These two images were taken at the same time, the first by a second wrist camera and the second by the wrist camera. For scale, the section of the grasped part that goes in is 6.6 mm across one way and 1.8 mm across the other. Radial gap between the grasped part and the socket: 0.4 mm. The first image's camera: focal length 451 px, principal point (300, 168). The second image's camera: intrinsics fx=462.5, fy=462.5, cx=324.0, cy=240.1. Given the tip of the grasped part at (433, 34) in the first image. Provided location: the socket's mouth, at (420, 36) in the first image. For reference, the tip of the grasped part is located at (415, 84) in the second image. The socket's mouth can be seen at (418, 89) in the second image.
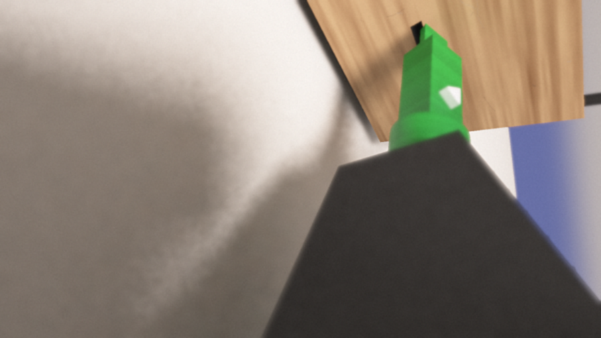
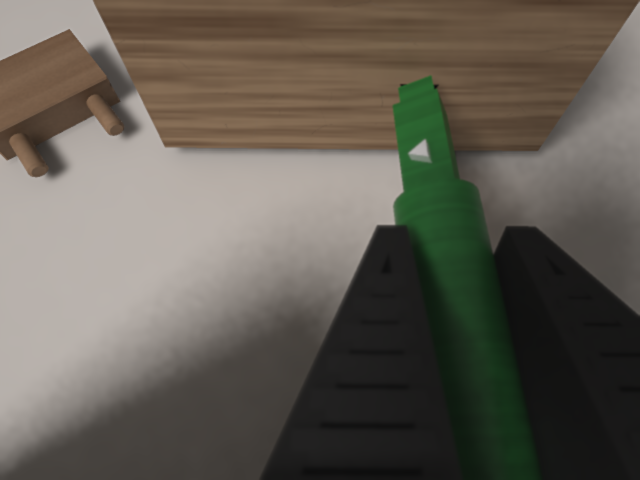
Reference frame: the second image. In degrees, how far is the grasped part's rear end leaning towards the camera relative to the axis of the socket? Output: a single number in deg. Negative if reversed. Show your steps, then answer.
If it were straight, the grasped part would be seen about 46° from end-on
It's seen about 45° from end-on
Its rear end leans 46 - 45 = 1° nearer to the camera, so its tip points further from the camera
Answer: +1
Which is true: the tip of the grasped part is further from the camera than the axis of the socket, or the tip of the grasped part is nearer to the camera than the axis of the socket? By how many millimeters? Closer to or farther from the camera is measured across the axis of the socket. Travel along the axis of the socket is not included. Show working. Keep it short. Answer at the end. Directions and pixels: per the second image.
The second image: tip at (415, 84), socket at (418, 89)
The first image: tip at (433, 34), socket at (420, 36)
Let g be the gap along the axis, d the offset away from the second image's camera, and s the offset to the right in the second image
s ≈ -0.4 mm
In the second image it looks -1.0 mm out along the axis: 0.73 g + 0.69 d = -1.0
In the first image it looks 2.5 mm across the axis (right is positive): -0.82 d + 0.58 s = 2.5
Solving: g = 1.8 mm, d = -3.3 mm
Answer: Nearer, 3.3 mm
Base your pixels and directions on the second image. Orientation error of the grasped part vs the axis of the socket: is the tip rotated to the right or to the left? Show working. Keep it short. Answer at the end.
Tip at (415, 84)
50 mm back along its center line: (458, 339)
If it were straight, that would be at (442, 342)
The difference has a component of 16.1 px to the right
At about 7.22 px/mm, that's 16.1 / 7.22 = 2.2 mm
Its rear end leans asin(2.2 / 50) = 3° that way, so its tip points to the left
Answer: Left
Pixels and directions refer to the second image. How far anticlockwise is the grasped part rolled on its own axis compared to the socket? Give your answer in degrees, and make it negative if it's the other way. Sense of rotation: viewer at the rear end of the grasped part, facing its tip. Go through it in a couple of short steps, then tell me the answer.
Across its tip, its midline runs from (399, 90) to (432, 78)
Matched to the socket, that would run from (399, 84) to (432, 84)
So it's rolled about 27° anticlockwise
Answer: +27
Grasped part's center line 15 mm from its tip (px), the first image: (431, 87)
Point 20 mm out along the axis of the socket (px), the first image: (410, 105)
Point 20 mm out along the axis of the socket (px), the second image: (427, 172)
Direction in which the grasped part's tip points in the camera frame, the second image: [-0.03, -0.88, 0.47]
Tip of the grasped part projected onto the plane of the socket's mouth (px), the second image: (415, 77)
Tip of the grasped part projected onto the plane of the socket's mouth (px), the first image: (433, 28)
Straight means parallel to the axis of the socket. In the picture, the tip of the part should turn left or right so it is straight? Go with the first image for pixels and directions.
right
